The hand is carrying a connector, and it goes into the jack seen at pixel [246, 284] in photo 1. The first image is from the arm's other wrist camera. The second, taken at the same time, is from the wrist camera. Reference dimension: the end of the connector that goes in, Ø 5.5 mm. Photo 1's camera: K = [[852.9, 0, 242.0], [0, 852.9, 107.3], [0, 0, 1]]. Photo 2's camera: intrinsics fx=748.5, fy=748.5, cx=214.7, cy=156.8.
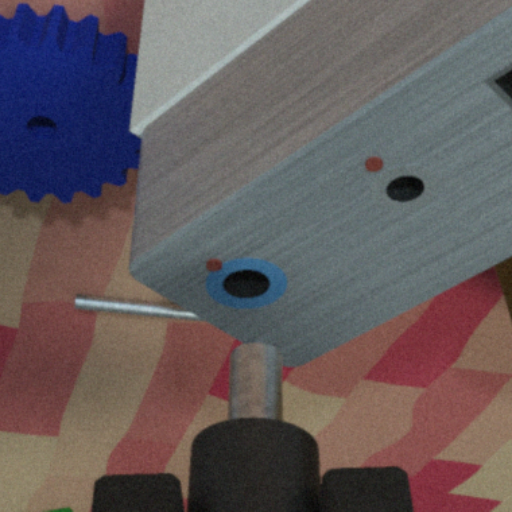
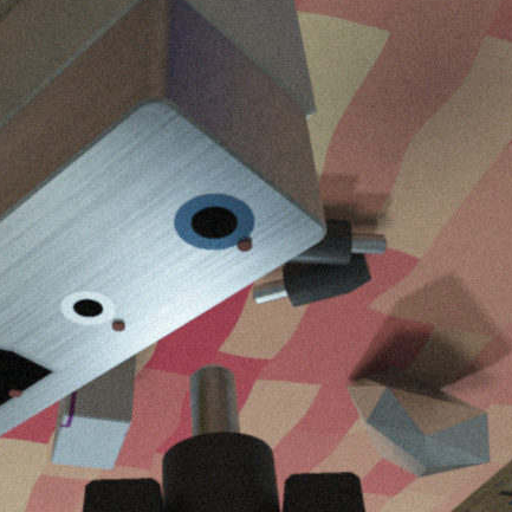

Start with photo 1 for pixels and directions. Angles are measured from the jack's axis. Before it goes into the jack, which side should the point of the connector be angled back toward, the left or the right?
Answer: It should be angled back toward the left.
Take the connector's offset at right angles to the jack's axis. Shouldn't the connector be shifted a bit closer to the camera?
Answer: No
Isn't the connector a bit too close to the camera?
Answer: Yes
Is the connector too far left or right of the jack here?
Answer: right
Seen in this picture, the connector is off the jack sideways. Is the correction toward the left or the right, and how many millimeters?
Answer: Toward the left, 1 mm
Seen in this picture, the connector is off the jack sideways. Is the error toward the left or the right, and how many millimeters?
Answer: Toward the right, 1 mm
